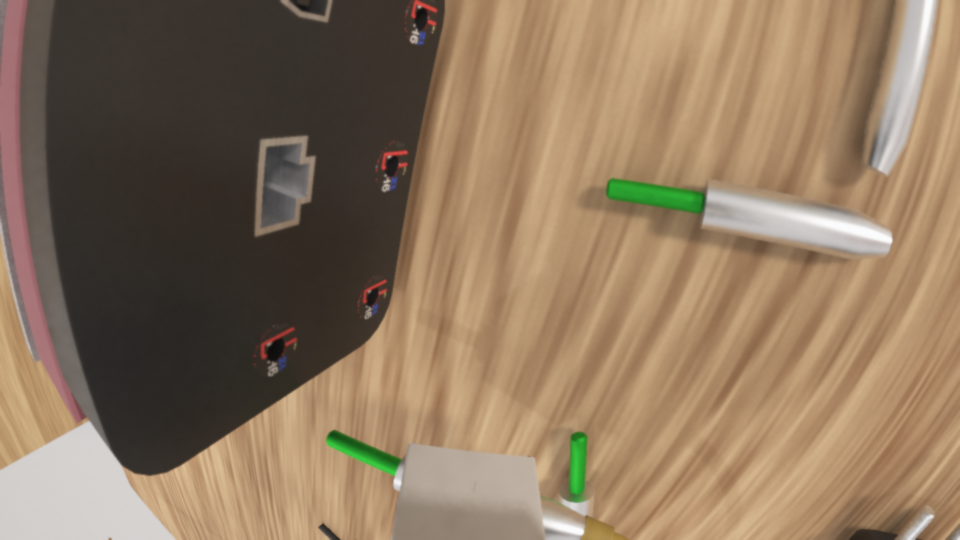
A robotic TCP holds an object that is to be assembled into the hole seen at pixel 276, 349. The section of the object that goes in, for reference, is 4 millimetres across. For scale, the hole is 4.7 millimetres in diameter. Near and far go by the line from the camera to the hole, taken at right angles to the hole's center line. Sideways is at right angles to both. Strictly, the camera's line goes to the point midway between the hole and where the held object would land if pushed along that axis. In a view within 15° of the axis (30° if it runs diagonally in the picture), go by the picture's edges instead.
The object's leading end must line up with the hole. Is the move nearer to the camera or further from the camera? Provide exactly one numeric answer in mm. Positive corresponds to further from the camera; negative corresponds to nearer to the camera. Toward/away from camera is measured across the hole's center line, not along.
-26.2

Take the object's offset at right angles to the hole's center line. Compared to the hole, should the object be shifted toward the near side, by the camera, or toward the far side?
Toward the near side, 26.2 mm.

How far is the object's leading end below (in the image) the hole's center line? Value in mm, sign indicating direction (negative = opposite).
8.3

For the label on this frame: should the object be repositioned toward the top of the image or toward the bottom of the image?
Top

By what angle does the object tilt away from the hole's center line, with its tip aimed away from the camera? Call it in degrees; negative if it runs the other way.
-1.0
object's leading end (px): (329, 436)
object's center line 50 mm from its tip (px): (555, 523)
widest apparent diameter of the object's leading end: 12 px
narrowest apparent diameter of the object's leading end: 5 px
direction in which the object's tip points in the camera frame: [-0.94, -0.26, 0.24]
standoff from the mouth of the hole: 4.9 mm
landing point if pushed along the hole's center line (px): (312, 425)
